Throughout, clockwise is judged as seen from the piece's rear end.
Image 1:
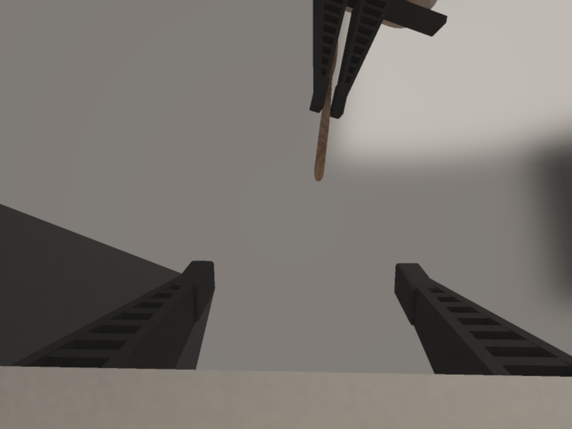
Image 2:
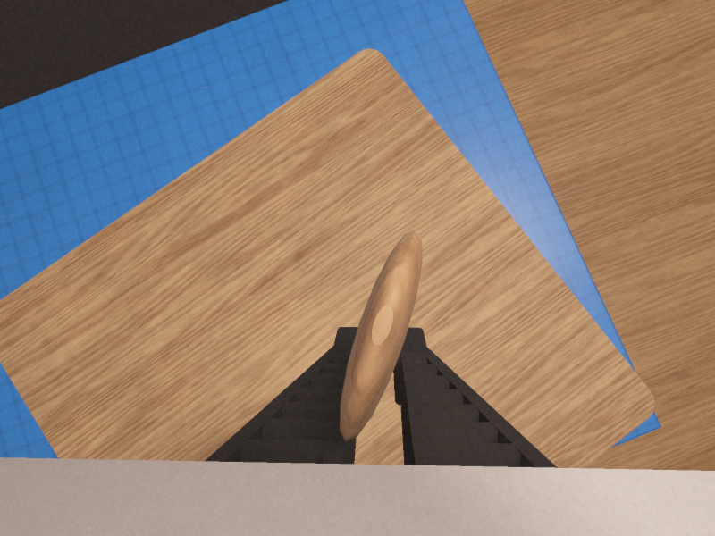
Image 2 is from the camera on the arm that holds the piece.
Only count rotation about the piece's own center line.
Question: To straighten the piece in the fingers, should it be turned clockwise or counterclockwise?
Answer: counterclockwise
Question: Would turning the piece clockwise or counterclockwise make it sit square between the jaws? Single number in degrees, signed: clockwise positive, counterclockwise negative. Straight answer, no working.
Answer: -18
